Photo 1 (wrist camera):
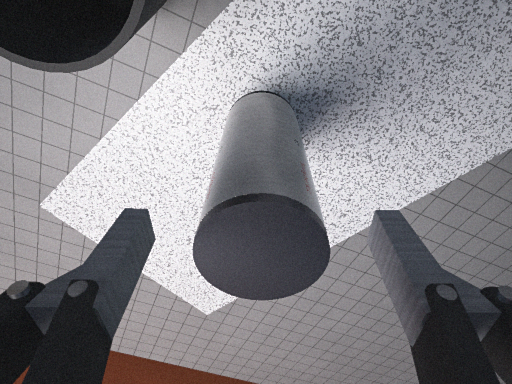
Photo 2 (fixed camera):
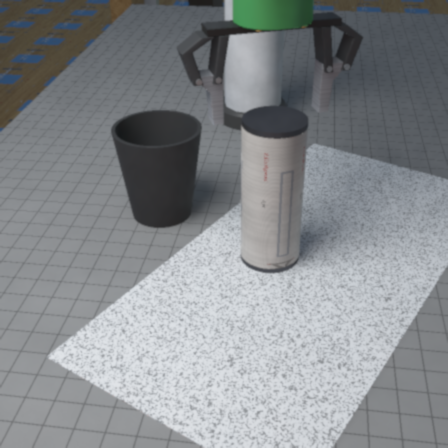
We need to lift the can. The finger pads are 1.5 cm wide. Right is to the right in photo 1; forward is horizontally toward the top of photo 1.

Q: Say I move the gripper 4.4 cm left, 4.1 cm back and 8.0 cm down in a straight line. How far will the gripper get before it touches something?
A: About 3.1 cm
